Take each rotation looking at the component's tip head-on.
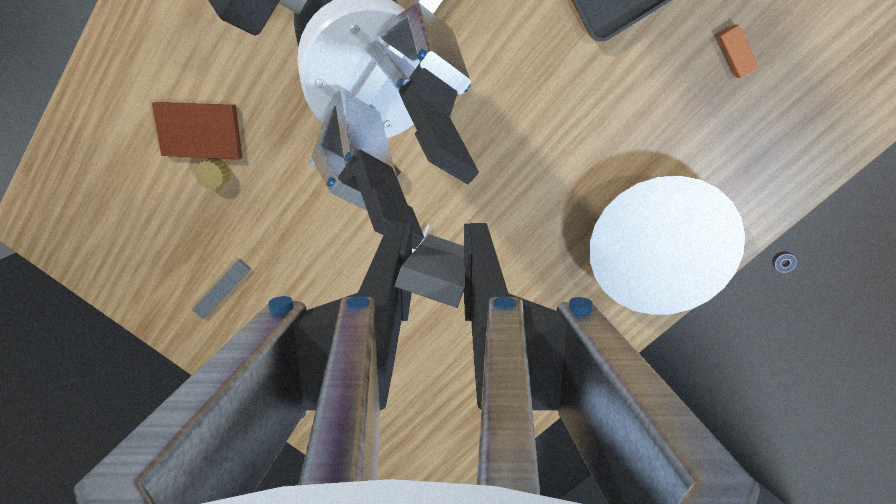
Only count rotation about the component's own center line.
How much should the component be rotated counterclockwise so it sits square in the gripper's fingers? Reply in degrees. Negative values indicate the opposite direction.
-18
